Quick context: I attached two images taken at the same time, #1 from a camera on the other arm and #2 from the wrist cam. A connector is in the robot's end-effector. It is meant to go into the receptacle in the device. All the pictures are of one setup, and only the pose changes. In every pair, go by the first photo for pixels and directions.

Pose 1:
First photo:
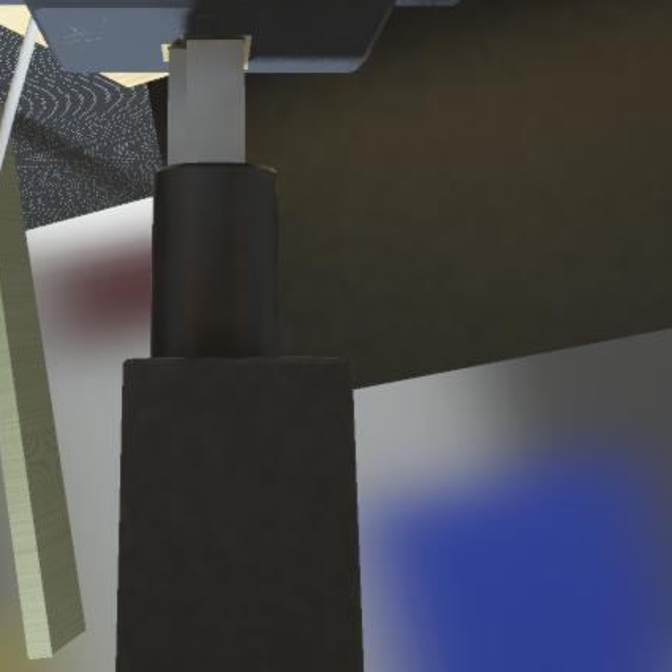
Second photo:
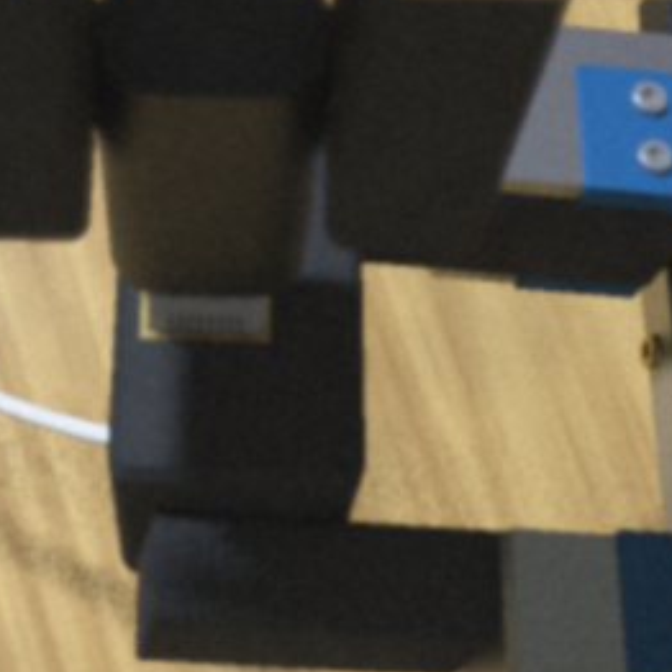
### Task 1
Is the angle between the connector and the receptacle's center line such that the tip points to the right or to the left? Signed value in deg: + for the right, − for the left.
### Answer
0
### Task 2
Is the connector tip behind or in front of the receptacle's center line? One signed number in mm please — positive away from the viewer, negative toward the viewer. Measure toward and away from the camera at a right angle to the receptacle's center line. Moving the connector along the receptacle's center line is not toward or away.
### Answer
0

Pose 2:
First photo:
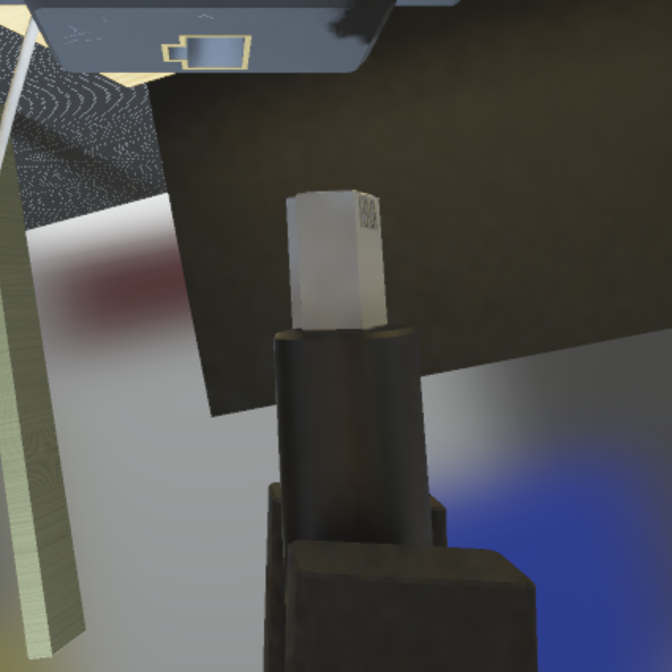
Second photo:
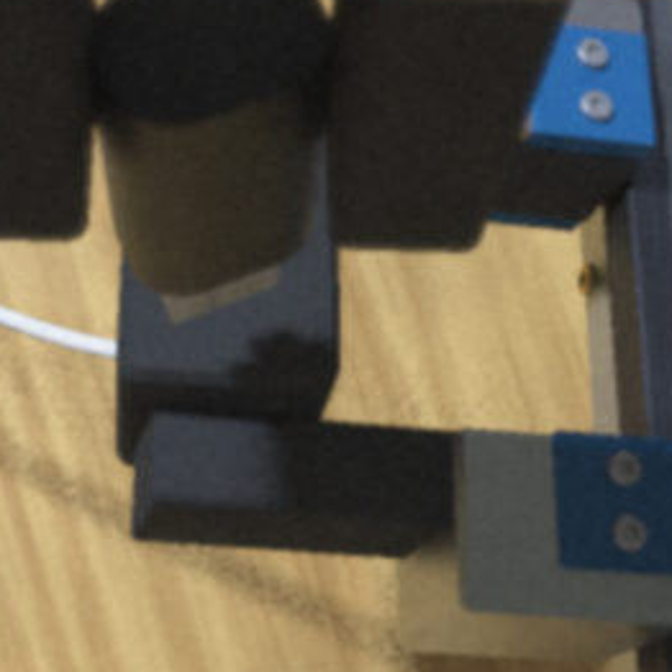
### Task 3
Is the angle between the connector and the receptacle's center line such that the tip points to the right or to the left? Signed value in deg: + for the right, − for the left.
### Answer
-2

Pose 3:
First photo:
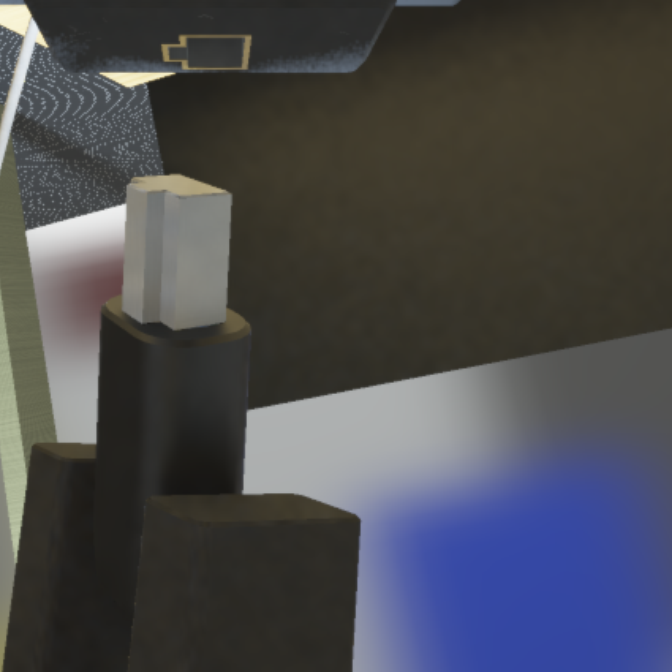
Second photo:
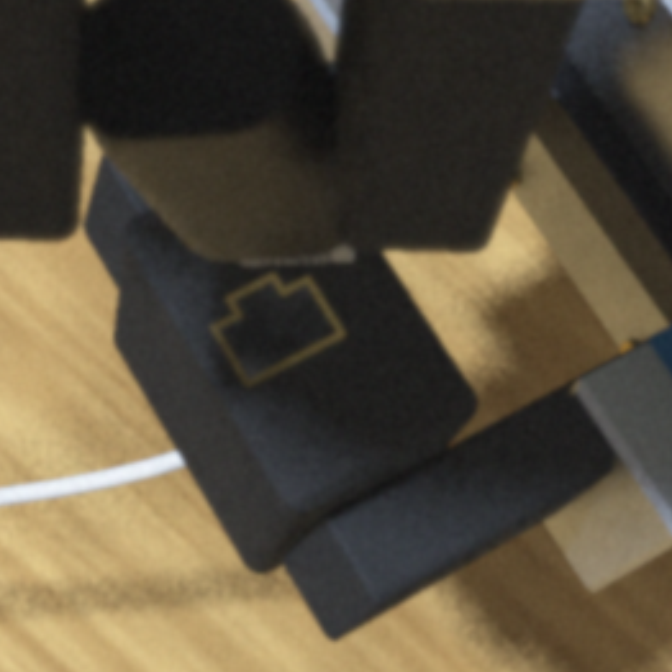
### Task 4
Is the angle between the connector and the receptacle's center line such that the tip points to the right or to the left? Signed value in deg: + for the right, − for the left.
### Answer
2
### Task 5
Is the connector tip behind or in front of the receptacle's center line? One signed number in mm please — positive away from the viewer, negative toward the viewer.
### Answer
-2

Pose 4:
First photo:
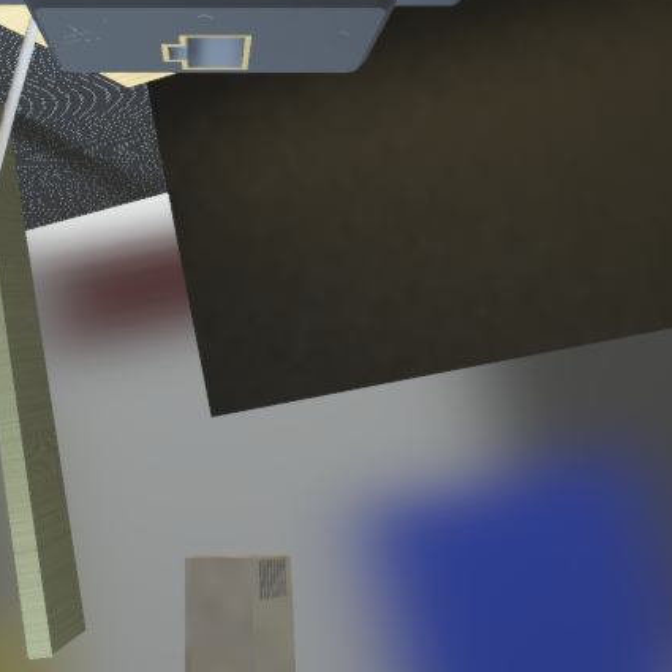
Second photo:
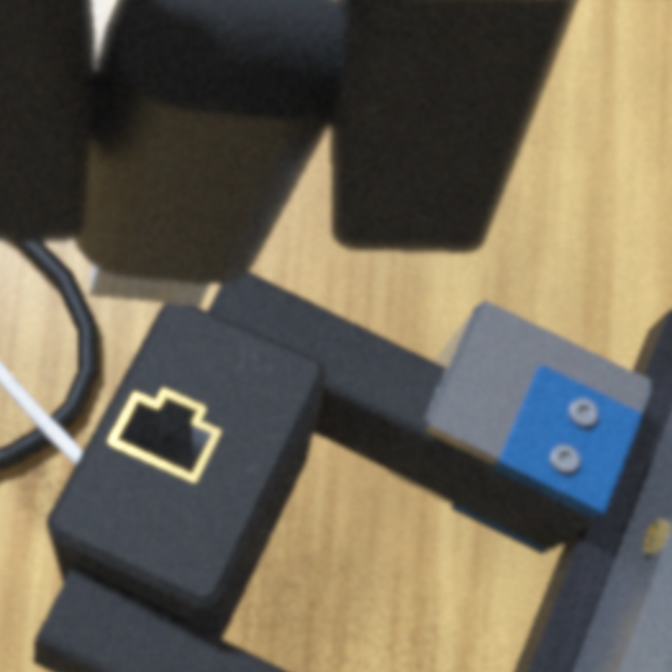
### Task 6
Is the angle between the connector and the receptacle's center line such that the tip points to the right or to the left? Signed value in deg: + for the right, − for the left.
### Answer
-1
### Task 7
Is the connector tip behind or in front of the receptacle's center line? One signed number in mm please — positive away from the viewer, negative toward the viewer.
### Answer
0
